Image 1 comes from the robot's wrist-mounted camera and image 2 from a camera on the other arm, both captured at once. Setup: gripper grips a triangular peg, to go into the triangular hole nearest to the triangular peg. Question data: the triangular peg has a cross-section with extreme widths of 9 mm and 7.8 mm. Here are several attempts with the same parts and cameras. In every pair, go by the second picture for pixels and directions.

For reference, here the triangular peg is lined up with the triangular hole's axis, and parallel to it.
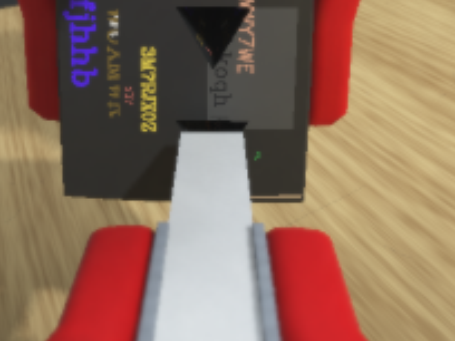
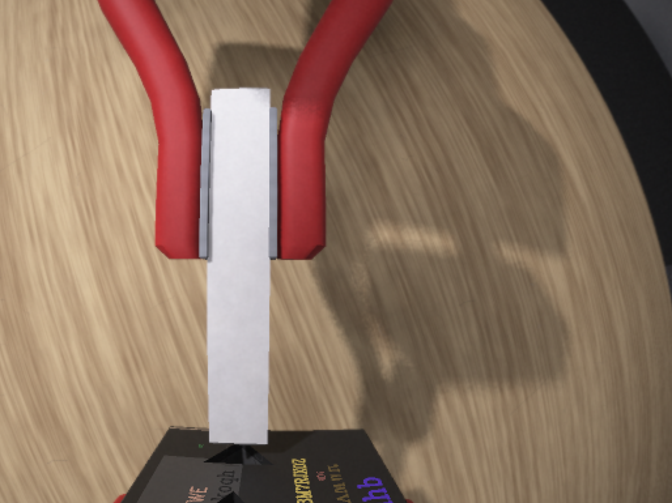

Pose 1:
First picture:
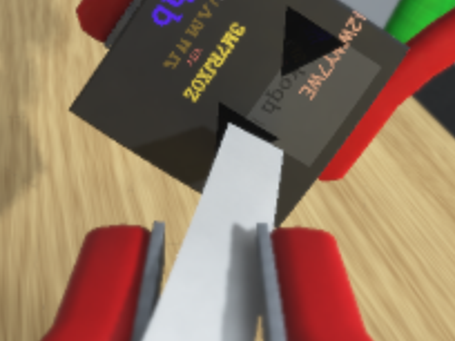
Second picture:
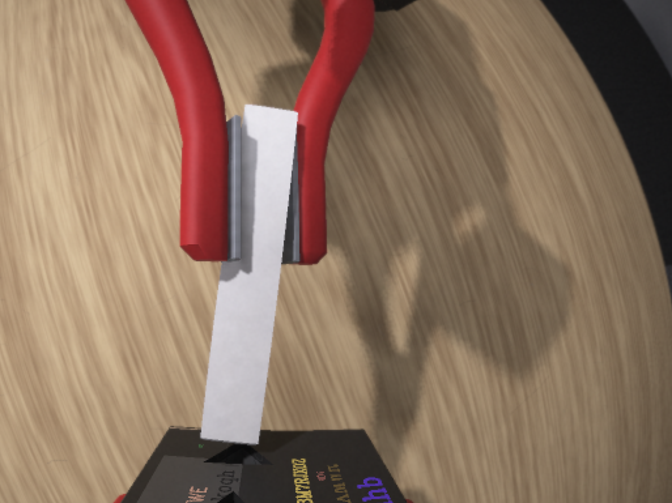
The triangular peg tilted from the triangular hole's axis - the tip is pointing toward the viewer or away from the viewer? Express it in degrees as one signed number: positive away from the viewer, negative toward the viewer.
-6
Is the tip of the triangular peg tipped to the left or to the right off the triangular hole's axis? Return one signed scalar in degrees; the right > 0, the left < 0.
-7
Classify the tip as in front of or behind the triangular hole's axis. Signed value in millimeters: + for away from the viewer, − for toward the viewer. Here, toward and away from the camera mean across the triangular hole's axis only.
0
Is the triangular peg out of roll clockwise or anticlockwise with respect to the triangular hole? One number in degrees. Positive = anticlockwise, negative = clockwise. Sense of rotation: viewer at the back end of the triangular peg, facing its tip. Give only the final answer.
+6
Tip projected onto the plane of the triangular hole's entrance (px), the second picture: [229, 454]
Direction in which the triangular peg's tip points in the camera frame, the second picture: [-0.12, 0.99, -0.05]

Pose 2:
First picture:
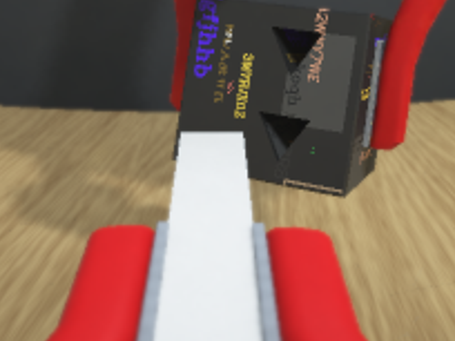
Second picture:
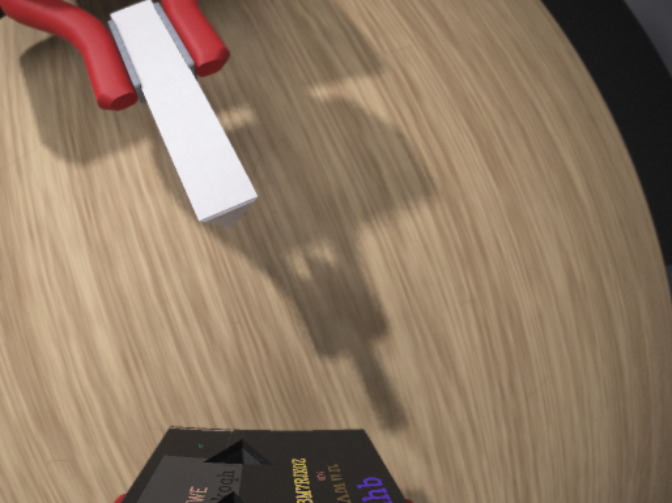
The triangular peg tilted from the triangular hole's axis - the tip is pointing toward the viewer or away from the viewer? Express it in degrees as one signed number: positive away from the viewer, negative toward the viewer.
-15
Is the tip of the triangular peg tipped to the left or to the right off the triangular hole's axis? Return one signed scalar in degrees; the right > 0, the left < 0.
+24
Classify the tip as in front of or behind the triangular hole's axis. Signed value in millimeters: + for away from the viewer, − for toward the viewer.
-2
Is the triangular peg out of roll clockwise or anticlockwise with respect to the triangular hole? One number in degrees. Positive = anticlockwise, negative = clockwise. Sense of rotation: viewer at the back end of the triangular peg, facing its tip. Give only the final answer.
+5
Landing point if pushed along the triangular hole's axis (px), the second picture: [230, 459]
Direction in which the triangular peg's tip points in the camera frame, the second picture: [0.41, 0.90, -0.17]
